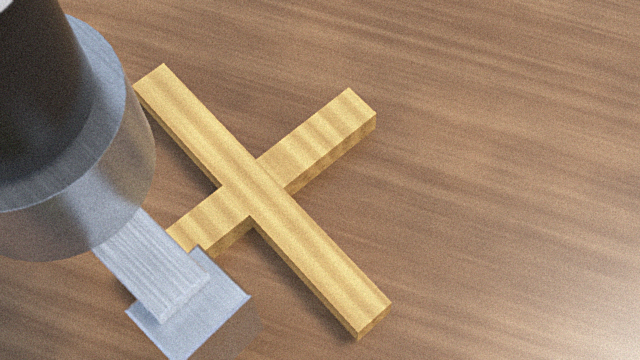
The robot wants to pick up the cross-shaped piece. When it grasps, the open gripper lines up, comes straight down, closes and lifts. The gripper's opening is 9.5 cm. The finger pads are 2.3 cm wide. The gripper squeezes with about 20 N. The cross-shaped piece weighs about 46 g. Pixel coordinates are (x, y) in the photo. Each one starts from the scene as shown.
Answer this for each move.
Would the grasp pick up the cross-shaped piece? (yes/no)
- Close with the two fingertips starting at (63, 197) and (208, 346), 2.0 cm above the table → no
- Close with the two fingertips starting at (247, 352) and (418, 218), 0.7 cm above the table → yes
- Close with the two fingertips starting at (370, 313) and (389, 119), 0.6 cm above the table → no
